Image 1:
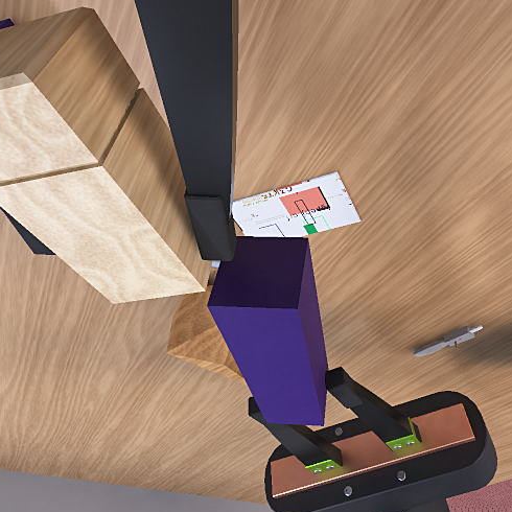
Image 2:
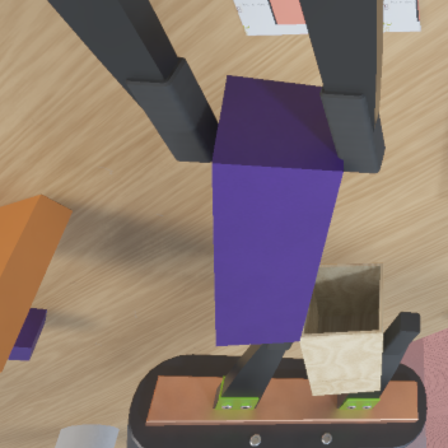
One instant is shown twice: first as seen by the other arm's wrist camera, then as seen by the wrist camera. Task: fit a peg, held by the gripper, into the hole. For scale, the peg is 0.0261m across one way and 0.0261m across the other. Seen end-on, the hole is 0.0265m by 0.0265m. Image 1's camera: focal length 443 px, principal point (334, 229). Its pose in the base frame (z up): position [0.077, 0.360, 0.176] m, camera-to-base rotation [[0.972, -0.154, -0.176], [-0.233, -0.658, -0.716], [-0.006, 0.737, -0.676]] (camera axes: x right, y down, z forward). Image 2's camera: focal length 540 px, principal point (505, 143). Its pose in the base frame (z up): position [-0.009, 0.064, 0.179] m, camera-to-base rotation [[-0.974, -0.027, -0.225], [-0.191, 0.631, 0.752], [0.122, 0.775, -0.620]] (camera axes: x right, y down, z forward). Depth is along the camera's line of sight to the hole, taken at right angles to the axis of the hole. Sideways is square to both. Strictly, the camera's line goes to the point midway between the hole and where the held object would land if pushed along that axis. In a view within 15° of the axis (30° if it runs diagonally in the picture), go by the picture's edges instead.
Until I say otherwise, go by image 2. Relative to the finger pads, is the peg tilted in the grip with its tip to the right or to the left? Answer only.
left
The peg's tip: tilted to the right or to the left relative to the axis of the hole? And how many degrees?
10 degrees left
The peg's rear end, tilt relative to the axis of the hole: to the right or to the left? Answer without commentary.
right
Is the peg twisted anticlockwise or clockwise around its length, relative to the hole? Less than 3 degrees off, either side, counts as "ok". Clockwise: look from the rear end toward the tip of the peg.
anticlockwise
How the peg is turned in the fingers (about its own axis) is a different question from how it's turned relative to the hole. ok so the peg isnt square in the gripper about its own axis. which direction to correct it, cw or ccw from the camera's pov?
cw
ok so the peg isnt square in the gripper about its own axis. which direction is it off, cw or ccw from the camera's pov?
ccw
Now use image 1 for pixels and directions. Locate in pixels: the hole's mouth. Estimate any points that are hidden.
(171, 257)
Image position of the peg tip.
(260, 269)
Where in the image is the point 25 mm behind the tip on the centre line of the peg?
(273, 312)
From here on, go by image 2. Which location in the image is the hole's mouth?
(344, 298)
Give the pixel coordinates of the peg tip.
(262, 307)
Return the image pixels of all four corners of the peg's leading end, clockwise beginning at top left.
(225, 274), (302, 273), (299, 341), (215, 346)
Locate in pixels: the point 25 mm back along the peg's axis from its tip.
(265, 274)
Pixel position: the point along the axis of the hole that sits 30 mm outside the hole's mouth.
(341, 259)
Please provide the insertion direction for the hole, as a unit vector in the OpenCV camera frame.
[-0.19, 0.65, 0.74]
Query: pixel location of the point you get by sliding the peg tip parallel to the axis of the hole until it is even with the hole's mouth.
(264, 314)
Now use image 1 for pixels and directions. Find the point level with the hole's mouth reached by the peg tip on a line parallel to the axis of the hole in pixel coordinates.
(253, 258)
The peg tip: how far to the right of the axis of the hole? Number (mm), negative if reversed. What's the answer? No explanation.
19.0
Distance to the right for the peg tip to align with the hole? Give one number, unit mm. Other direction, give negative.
-19.0
